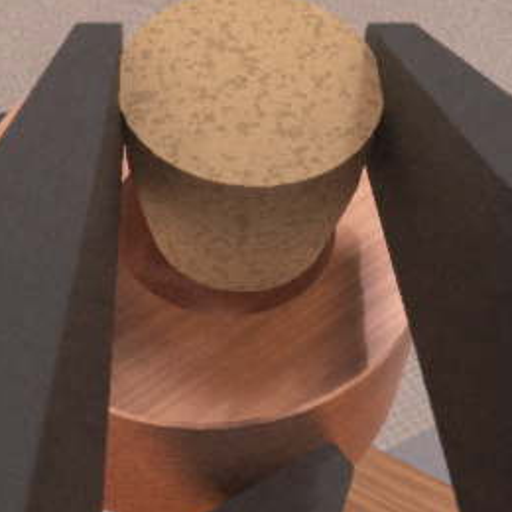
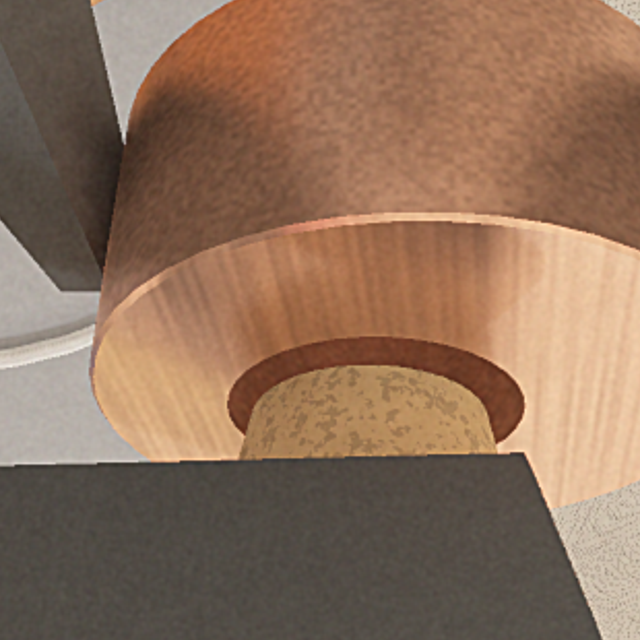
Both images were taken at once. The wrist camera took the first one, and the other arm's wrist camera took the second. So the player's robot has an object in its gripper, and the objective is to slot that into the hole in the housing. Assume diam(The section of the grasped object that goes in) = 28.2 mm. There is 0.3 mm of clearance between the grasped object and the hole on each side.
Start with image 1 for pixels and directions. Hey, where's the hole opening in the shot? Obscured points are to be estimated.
(223, 218)
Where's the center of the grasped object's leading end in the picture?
(238, 214)
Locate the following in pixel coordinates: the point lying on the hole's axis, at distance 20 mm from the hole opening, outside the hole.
(231, 115)
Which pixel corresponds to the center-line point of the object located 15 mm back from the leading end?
(244, 139)
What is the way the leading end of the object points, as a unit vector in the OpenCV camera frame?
[0.00, 0.70, 0.72]
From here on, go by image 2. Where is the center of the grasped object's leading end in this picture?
(369, 422)
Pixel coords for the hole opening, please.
(376, 411)
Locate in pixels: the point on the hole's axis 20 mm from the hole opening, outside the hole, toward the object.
(375, 618)
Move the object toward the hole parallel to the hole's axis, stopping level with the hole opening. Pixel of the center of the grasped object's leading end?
(369, 420)
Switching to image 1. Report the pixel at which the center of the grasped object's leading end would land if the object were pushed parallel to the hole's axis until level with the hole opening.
(238, 215)
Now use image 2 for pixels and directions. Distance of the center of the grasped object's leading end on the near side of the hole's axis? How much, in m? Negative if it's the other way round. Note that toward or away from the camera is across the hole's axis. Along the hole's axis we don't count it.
-0.0019
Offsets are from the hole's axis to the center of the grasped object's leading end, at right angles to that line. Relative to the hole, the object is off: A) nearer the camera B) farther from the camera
B
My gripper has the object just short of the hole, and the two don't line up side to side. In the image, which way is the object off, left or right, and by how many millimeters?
Left, 0.6 mm
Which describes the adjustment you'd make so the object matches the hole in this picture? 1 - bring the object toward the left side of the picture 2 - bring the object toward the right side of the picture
2
